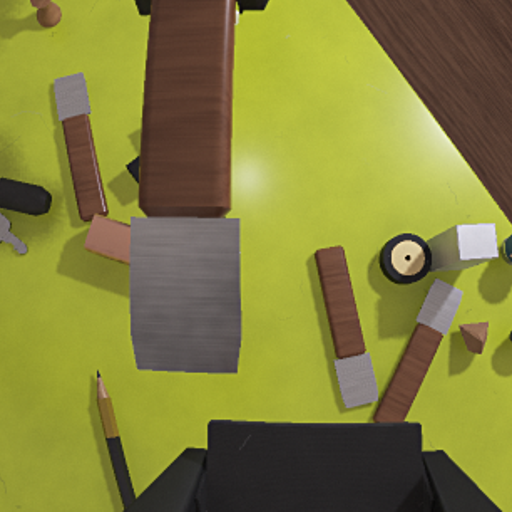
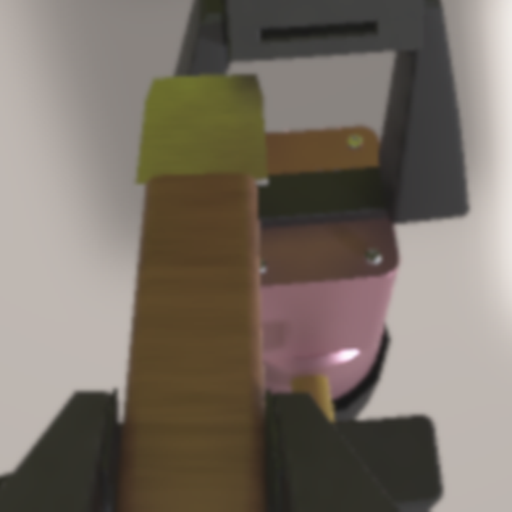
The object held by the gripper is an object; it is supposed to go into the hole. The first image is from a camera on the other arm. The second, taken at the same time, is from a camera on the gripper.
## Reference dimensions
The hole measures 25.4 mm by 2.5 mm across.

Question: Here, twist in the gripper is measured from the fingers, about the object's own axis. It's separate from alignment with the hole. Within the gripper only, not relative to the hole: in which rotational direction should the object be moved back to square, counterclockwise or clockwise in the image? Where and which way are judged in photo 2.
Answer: Clockwise
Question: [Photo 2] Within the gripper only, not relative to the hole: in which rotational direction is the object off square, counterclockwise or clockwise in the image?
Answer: Counterclockwise
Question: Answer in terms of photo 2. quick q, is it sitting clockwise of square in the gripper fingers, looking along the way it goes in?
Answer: no
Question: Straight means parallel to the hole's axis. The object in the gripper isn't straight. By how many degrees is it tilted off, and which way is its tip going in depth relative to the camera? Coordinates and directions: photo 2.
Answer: 13.7°, tip toward the camera
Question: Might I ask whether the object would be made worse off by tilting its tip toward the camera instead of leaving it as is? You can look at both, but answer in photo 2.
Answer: Yes
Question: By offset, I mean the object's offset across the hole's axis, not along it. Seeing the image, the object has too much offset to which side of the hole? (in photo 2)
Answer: The left
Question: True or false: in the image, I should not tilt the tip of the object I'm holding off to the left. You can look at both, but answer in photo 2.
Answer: False
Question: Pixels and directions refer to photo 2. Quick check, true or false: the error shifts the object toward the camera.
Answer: False
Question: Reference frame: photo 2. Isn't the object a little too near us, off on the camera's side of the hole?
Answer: No
